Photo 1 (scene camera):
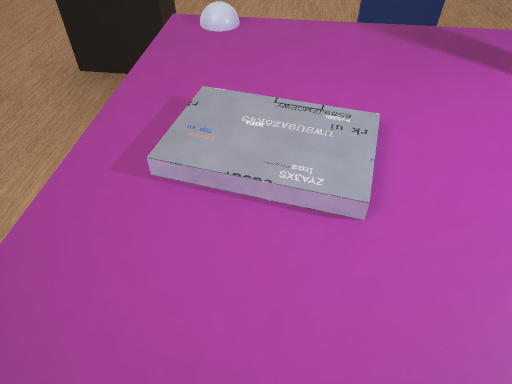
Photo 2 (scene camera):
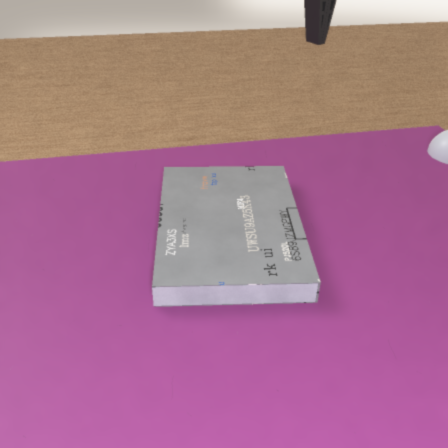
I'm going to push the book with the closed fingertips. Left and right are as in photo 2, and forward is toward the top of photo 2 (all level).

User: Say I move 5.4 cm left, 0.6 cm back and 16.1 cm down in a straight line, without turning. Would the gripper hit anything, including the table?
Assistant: No.
